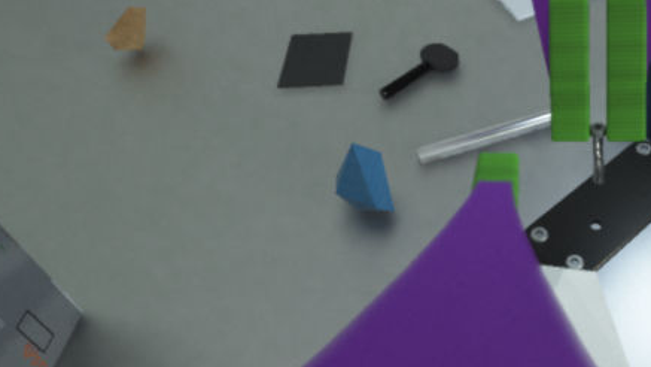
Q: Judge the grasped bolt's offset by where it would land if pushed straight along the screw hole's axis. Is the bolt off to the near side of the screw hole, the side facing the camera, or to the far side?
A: far
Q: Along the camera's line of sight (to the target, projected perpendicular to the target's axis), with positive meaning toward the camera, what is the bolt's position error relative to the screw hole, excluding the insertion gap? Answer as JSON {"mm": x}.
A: {"mm": -0.9}
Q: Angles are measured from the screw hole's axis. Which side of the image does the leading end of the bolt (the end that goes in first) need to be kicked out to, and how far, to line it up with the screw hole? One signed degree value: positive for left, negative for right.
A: 4°
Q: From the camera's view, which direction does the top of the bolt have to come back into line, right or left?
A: Right
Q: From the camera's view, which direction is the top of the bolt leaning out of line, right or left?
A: Left
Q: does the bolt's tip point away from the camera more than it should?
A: no
